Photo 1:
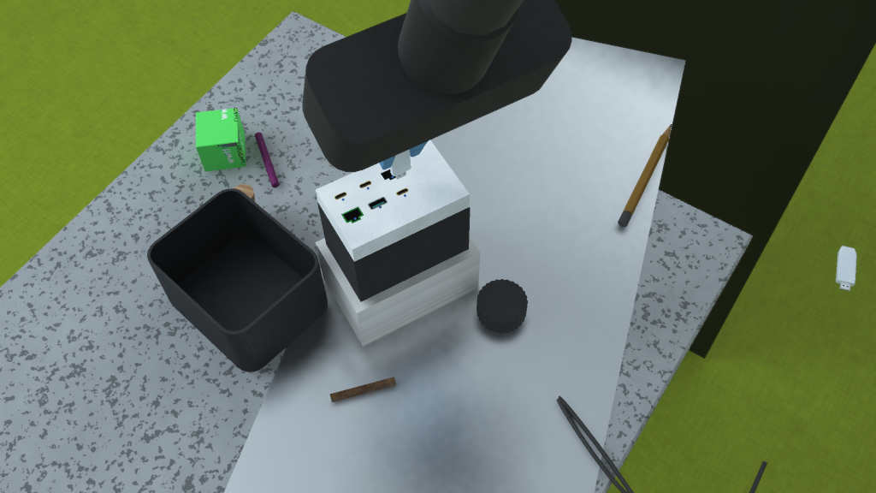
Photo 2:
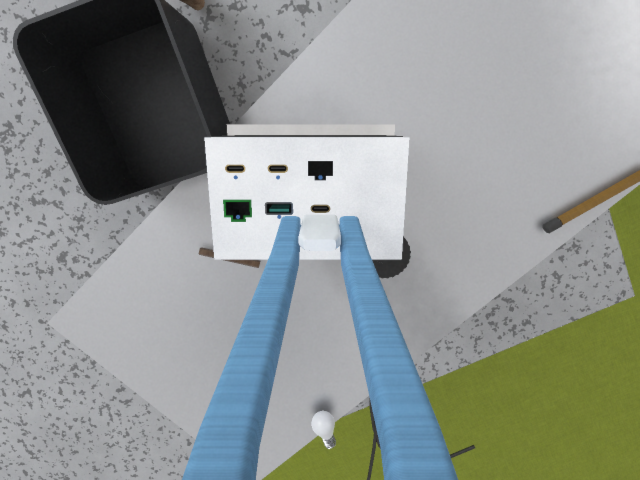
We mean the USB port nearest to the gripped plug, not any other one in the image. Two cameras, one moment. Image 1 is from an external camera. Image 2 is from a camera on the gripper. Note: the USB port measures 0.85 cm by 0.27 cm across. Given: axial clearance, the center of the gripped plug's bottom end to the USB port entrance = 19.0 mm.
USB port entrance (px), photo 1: (402, 191)
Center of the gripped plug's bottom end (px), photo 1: (401, 176)
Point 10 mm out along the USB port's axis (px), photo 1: (401, 183)
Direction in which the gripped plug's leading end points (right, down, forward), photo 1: [0.01, 0.54, 0.84]
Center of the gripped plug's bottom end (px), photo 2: (320, 216)
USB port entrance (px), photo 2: (320, 208)
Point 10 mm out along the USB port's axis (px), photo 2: (320, 212)
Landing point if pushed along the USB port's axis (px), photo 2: (320, 208)
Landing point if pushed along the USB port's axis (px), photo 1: (402, 191)
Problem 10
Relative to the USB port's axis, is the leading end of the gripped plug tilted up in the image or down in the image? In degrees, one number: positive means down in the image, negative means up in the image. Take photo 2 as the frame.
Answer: 0
